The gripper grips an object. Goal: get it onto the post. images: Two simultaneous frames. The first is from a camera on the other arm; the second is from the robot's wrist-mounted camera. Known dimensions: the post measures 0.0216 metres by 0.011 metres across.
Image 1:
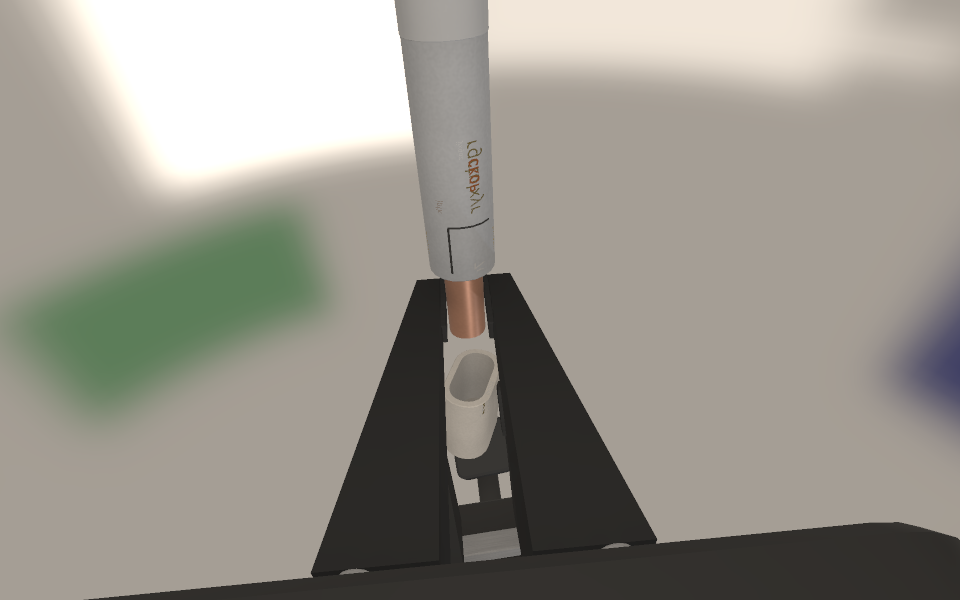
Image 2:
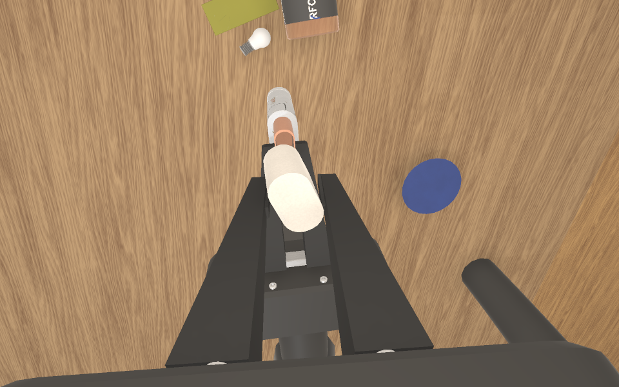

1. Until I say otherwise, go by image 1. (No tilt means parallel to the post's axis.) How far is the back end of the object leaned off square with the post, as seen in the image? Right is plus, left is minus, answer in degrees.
-4°
